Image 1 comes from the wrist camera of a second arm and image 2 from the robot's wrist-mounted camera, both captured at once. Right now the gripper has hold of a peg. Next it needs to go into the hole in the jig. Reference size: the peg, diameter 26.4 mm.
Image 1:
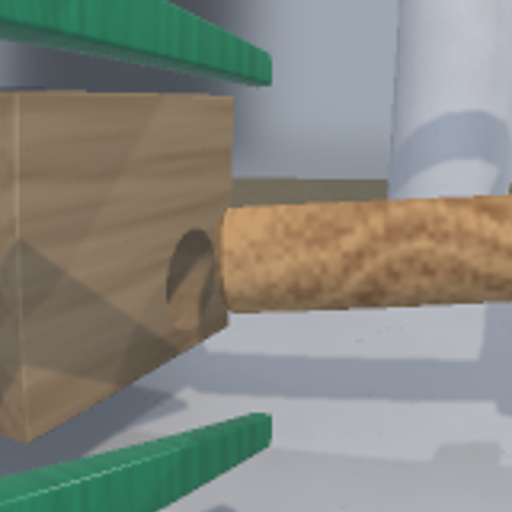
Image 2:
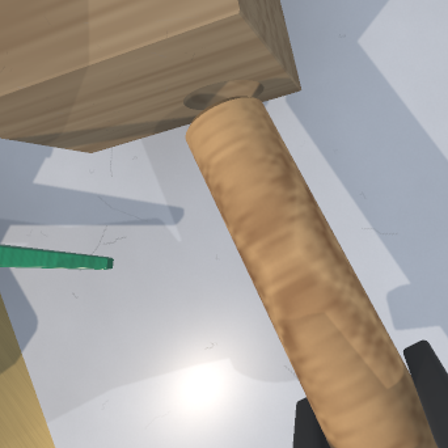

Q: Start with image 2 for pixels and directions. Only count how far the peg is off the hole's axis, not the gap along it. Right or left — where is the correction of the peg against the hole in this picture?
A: Right
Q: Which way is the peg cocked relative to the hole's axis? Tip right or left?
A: Left
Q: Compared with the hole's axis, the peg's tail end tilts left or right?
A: Right
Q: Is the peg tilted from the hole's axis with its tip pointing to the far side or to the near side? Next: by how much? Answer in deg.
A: Far side, 11°
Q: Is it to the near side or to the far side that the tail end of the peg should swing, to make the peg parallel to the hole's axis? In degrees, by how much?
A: Far side, 11°
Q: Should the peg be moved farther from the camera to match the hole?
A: Yes
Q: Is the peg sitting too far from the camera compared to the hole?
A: No
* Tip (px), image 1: [223, 261]
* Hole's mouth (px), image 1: [192, 279]
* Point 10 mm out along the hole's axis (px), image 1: [227, 284]
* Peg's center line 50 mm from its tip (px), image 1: [426, 252]
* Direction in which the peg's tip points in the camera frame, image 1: [-0.99, 0.05, 0.14]
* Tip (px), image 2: [223, 118]
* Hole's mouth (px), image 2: [224, 96]
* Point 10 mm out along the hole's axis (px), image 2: [230, 125]
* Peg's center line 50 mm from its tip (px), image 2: [297, 264]
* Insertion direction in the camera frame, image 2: [-0.22, -0.97, 0.12]
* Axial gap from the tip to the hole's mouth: 9 mm
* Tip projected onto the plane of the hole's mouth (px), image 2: [217, 91]
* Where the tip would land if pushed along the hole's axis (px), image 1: [192, 257]
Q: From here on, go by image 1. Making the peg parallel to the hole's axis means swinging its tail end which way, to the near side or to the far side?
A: Near side
